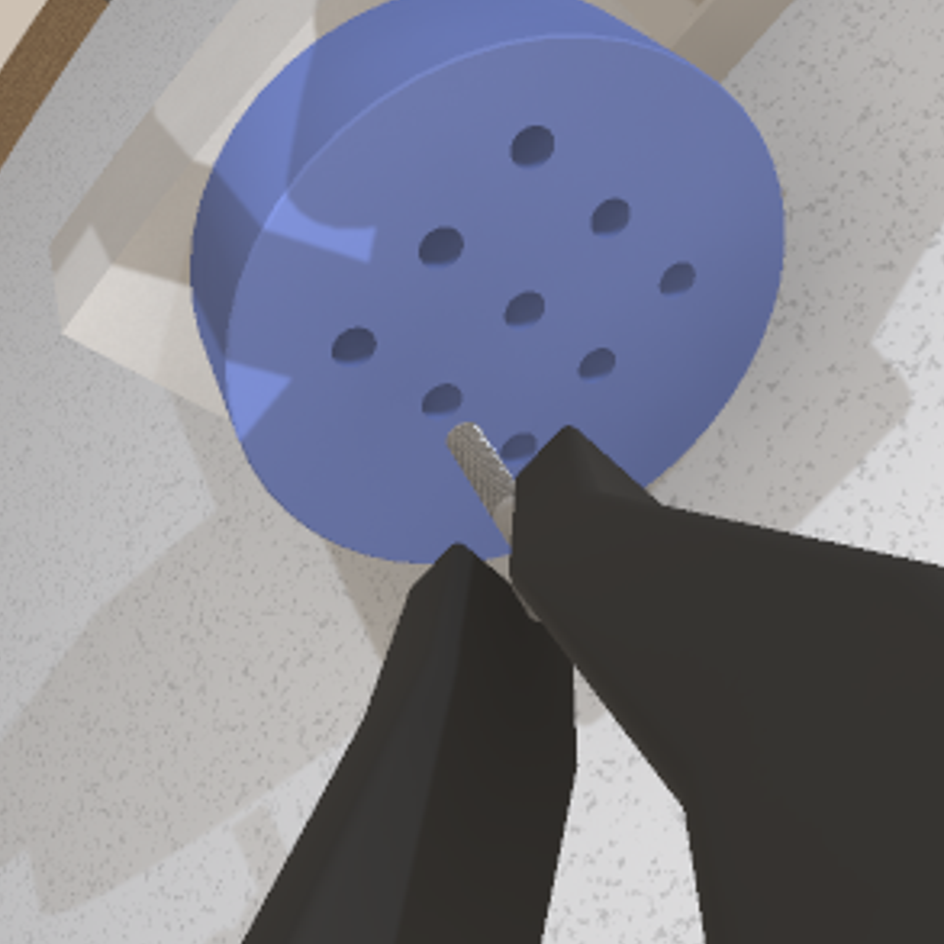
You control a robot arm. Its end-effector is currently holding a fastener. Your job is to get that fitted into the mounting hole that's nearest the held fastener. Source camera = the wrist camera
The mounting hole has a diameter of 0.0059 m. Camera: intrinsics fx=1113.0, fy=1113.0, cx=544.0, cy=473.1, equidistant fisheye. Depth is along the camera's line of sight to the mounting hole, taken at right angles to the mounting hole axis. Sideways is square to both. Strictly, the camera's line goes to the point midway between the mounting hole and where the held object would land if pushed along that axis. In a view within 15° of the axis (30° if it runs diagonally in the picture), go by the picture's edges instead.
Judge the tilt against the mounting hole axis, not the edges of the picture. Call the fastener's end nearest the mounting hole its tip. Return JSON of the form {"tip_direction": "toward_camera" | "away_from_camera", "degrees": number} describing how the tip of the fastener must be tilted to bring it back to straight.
{"tip_direction": "away_from_camera", "degrees": 4}

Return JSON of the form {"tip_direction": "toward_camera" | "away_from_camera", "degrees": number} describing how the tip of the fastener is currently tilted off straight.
{"tip_direction": "toward_camera", "degrees": 4}

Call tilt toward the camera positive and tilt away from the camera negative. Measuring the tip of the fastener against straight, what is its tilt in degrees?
+4°
